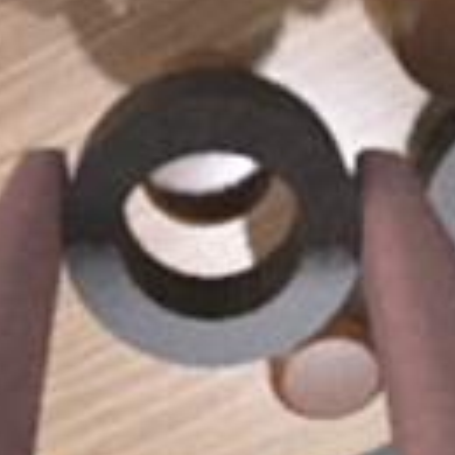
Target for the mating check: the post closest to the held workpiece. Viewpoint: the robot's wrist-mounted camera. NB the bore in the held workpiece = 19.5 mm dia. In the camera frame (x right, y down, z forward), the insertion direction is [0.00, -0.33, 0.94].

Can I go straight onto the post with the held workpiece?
Yes. It's lined up and straight, so slide it straight on.
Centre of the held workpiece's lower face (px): (211, 199)
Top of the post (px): (205, 172)
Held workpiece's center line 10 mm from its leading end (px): (212, 238)
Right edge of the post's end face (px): (259, 171)
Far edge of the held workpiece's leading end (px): (214, 318)
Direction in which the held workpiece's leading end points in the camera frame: [0.00, -0.33, 0.94]
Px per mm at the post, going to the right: 8.3
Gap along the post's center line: 0.67 cm
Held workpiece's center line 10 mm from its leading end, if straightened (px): (212, 238)
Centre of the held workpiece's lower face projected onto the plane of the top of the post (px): (210, 176)
